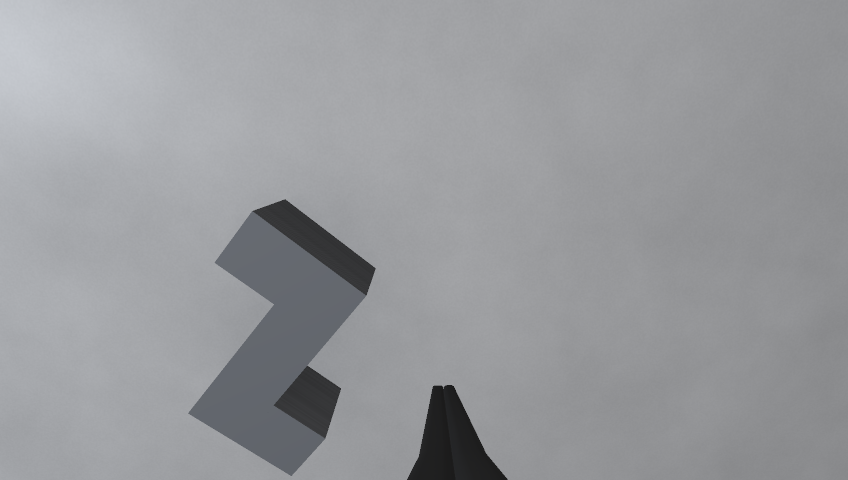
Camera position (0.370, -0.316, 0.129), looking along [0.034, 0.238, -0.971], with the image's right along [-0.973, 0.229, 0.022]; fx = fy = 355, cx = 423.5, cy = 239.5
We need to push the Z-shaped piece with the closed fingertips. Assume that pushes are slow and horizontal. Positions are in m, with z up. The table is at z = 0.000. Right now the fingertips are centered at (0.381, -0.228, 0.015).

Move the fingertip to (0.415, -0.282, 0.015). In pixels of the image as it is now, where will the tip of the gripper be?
(310, 284)

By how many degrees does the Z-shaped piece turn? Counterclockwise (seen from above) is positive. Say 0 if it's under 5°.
28

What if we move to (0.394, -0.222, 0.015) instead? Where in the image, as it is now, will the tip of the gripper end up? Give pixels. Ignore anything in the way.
(413, 419)

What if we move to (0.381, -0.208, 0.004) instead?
(451, 420)
